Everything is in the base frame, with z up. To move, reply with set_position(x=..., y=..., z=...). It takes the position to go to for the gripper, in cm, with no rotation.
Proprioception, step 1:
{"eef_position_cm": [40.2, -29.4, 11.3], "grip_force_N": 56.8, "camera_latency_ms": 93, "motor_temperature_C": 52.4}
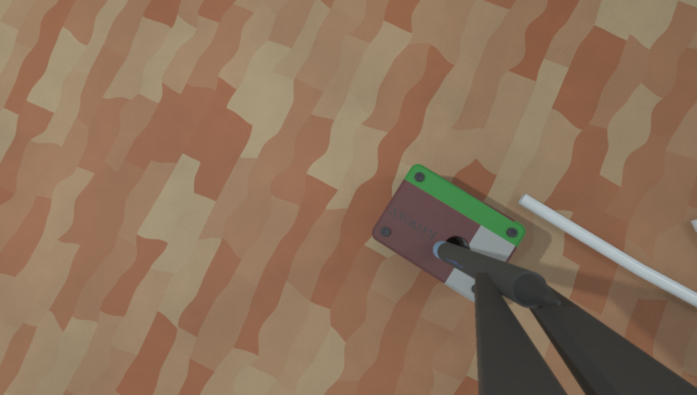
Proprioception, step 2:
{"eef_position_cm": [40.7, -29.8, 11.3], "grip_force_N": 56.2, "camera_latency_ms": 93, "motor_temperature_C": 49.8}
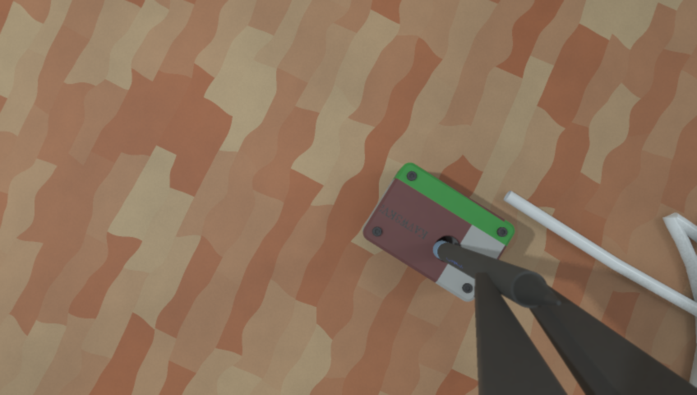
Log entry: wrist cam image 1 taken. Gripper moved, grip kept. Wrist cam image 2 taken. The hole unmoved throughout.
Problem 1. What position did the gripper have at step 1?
[40.2, -29.4, 11.3]
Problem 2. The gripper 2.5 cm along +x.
set_position(x=43.2, y=-29.8, z=11.3)
